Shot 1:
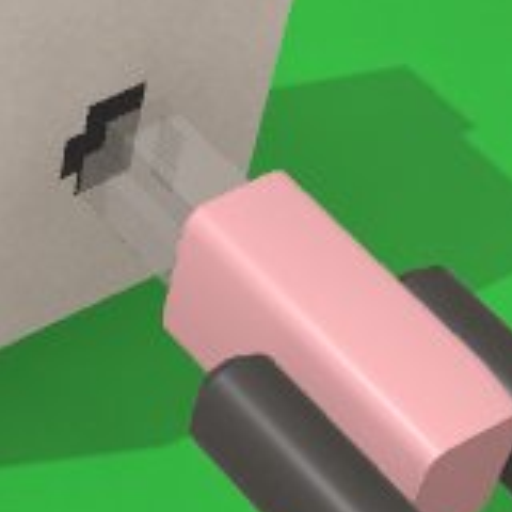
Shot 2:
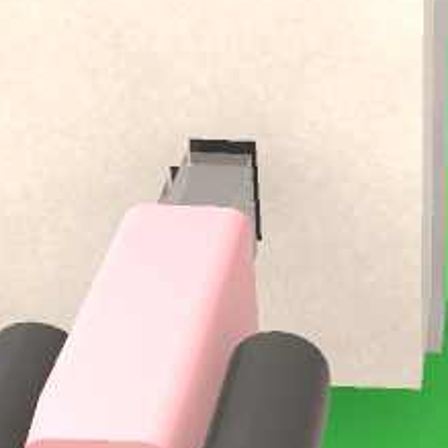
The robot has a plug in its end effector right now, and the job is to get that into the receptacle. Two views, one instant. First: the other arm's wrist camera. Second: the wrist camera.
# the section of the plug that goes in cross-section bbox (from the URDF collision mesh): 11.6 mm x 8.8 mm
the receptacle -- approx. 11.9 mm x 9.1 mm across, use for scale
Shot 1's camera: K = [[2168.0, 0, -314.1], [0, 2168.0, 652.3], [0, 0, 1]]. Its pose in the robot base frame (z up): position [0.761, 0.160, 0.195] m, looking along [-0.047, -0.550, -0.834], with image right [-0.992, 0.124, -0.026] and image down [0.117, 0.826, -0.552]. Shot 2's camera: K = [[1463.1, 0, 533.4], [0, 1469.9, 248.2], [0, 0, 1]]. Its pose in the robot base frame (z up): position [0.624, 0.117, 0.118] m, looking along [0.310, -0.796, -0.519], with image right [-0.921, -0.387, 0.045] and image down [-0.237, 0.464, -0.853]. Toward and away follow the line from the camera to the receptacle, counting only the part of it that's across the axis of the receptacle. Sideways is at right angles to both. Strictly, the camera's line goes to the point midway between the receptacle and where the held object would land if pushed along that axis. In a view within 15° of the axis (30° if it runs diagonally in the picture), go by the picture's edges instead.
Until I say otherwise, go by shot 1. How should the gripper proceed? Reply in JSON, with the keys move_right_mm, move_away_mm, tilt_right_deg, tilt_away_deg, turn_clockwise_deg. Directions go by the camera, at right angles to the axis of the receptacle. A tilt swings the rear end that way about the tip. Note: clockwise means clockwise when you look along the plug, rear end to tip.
{"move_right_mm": -0.1, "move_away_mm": 0.0, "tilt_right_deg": 0, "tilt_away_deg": 0, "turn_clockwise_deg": 0}
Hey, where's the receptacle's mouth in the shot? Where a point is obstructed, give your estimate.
(109, 139)
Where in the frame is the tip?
(125, 153)
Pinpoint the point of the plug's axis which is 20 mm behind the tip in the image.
(252, 281)
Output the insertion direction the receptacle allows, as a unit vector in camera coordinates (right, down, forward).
[-0.50, -0.72, 0.49]
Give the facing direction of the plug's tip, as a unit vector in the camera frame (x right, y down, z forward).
[-0.50, -0.72, 0.49]
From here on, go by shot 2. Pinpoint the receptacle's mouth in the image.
(225, 190)
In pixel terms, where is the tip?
(222, 201)
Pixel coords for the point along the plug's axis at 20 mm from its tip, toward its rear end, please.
(183, 308)
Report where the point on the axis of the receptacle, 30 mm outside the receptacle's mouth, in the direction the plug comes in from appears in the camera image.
(164, 356)
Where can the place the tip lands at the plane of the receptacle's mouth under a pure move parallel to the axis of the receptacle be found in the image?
(227, 190)
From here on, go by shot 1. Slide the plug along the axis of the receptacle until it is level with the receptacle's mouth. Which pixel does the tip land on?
(110, 138)
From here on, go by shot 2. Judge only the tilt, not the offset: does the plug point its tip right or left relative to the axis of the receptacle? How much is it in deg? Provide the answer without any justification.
0°
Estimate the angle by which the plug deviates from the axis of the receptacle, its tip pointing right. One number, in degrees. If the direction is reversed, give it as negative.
0
